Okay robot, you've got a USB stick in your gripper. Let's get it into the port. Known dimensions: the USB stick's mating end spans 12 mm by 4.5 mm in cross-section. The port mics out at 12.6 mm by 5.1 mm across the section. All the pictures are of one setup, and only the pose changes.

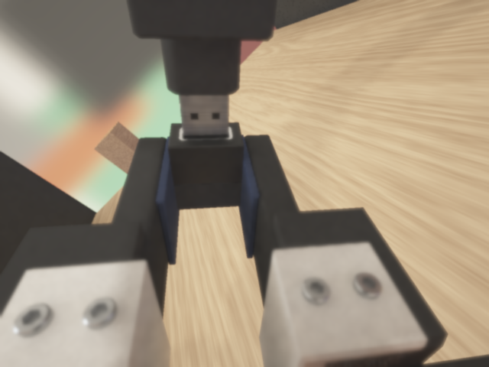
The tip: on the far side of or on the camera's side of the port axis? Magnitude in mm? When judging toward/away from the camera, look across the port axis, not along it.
0.0 mm
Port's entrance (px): (206, 133)

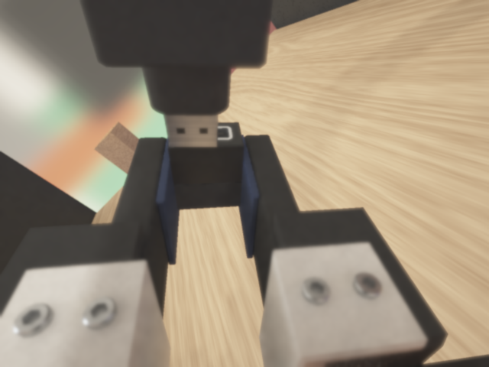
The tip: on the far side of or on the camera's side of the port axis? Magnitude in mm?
Camera's side, 4.4 mm
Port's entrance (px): (206, 133)

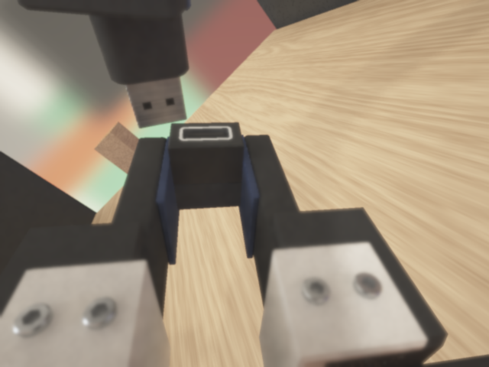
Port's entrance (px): (206, 133)

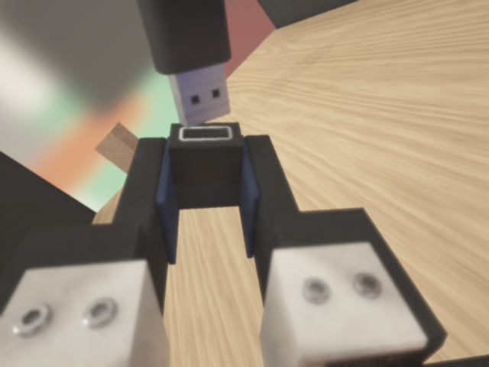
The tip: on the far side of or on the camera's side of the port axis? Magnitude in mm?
Camera's side, 4.8 mm
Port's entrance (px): (206, 133)

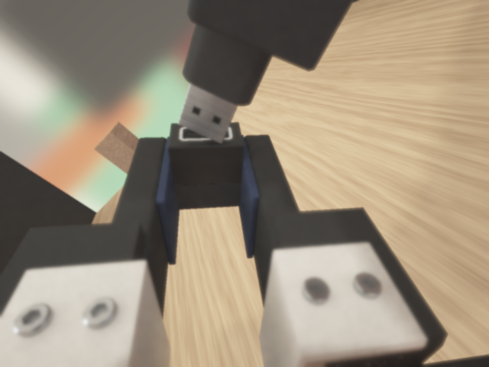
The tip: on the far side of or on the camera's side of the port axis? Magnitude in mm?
Camera's side, 2.2 mm
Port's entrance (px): (206, 133)

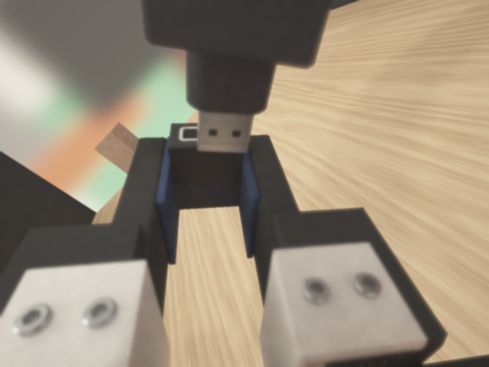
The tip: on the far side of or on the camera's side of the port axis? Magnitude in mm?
Camera's side, 9.0 mm
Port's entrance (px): (206, 133)

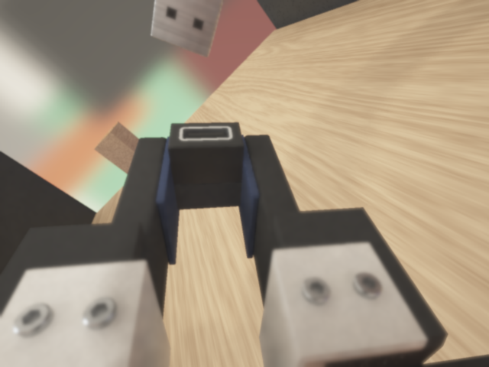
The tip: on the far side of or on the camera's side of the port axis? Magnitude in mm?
Camera's side, 0.1 mm
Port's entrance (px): (206, 133)

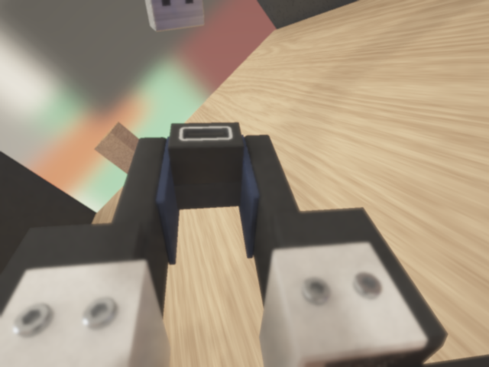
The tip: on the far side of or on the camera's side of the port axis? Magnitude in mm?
Far side, 10.2 mm
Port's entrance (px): (206, 133)
